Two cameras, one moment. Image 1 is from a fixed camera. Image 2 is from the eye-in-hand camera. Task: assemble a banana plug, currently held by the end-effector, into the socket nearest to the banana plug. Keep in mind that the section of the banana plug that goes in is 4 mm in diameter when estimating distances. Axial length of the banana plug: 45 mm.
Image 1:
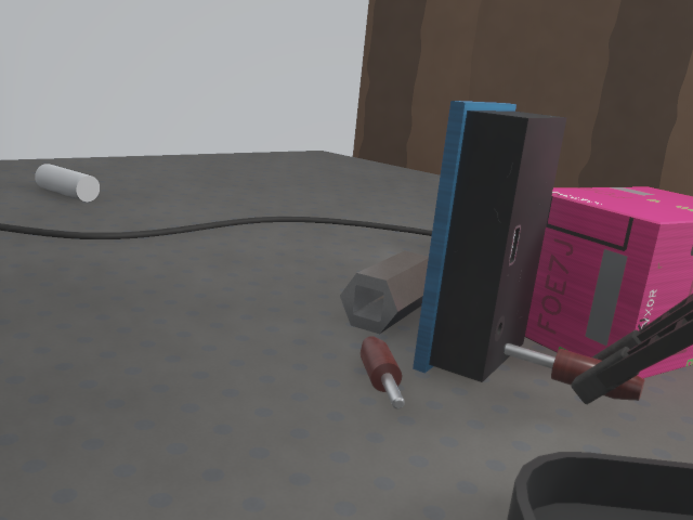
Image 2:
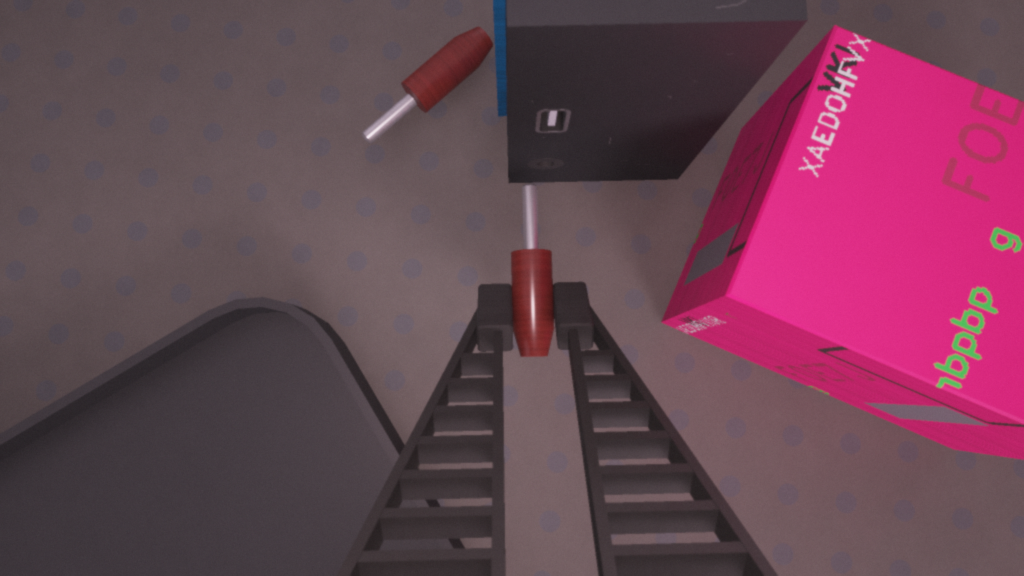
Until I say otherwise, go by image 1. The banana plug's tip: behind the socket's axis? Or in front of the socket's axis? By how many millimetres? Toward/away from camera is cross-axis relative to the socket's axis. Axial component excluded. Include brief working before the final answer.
Image 1: tip at (504, 348), socket at (499, 328)
Image 2: tip at (529, 185), socket at (545, 163)
Let g be the gap along the axis, d the offset away from image 1's camera, and s the offset downward in image 1
s ≈ 6.1 mm
In image 1 it looks 3.5 mm out along the axis: 0.97 g + 0.26 d = 3.5
In image 2 it looks -4.5 mm across the axis (right is positive): 0.91 d - 0.42 s = -4.5
Solving: g = 4.2 mm, d = -2.1 mm
So: In front, 2.1 mm
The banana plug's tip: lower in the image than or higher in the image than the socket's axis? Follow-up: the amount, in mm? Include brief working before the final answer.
Tip at (504, 348), socket at (499, 328)
Gap along the axis ≈ 4.2 mm
Pushed straight in, it lands at (493, 344)
Its miss has a component of 17.4 px toward the bottom of the picture
Scale that way ≈ 2.83 px/mm
Offset = 17.4 / 2.83 = 6.1 mm
So: Lower, 6.1 mm
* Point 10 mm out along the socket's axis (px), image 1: (527, 336)
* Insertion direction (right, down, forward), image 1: [-0.84, -0.23, 0.49]
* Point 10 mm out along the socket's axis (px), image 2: (546, 201)
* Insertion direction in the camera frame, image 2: [-0.02, -0.99, 0.13]
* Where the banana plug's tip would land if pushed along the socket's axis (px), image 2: (529, 169)
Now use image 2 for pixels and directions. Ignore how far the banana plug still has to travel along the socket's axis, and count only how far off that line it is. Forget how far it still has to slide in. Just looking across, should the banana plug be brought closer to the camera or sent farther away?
closer
